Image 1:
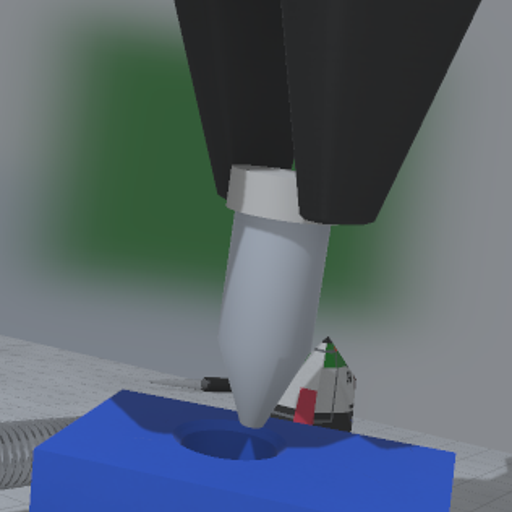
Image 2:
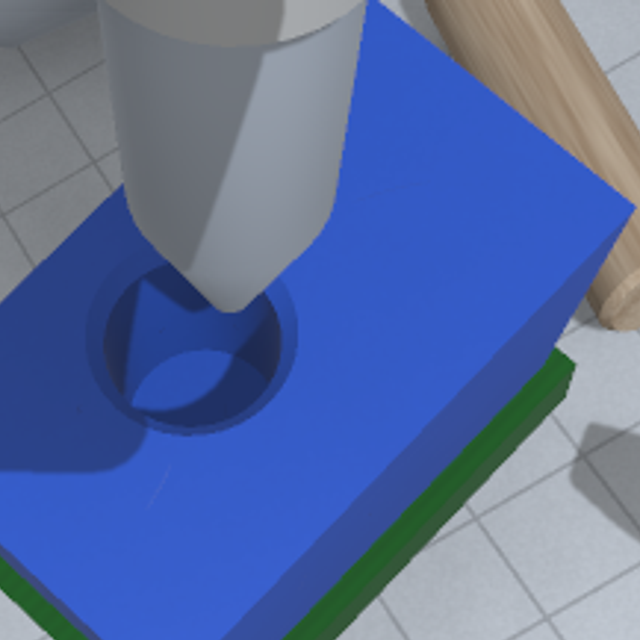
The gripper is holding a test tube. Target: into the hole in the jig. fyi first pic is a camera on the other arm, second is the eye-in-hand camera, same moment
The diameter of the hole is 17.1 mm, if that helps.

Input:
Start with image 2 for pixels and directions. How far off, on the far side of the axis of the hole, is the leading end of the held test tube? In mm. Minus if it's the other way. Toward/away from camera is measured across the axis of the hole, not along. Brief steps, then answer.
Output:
Image 2: tip at (229, 292), hole at (191, 334)
Image 1: tip at (251, 423), hole at (229, 438)
Let g be the gap along the axis, d the offset away from image 2's camera, and s the offset to the right in image 2
s ≈ 3.9 mm
In image 2 it looks 3.0 mm out along the axis: 0.49 g + 0.87 d - 0.04 s = 3.0
In image 1 it looks 2.9 mm out along the axis: 0.94 g + 0.19 d - 0.27 s = 2.9
Solving: g = 3.9 mm, d = 1.4 mm
So: 1.4

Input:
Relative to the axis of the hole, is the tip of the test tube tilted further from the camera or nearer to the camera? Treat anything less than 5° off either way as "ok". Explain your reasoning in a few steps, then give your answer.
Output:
If it were straight, the test tube would be seen about 31° from end-on
It's seen about 33° from end-on
Its tail end leans 33 - 31 = 2° further from the camera, so its tip points nearer to the camera
So: ok

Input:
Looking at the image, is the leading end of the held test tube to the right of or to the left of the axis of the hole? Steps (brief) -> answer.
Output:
Tip at (229, 292), hole at (191, 334)
Gap along the axis ≈ 3.8 mm
Pushed straight in, it lands at (231, 315)
Its miss has a component of 41.5 px to the right
Scale that way ≈ 10.62 px/mm
Offset = 41.5 / 10.62 = 3.9 mm
So: right
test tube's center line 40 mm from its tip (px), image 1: (286, 193)
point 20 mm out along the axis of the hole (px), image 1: (241, 326)
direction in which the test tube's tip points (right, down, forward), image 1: [-0.14, 0.98, 0.13]
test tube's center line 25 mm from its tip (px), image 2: (231, 65)
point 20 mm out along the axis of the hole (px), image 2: (171, 193)
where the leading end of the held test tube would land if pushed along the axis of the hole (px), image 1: (249, 445)
